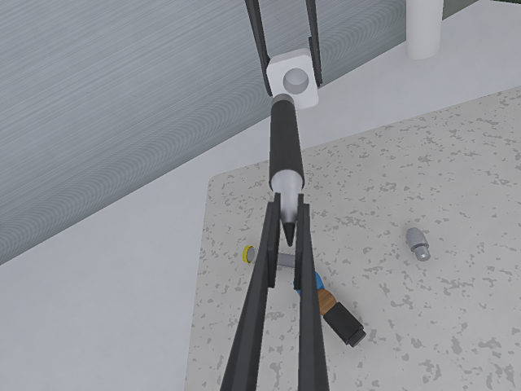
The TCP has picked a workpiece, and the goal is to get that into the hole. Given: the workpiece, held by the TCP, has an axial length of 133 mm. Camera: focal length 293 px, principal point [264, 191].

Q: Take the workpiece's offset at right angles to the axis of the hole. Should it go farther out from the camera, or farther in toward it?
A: Farther in toward the camera, 16.8 mm.
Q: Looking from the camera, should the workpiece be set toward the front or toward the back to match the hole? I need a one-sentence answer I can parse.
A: It should be set toward the front.
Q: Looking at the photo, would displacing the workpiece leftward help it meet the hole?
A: No
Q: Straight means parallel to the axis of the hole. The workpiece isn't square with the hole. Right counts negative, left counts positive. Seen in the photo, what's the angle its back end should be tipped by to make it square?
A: 5°
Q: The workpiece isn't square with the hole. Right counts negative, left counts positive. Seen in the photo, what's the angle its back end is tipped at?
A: -5°
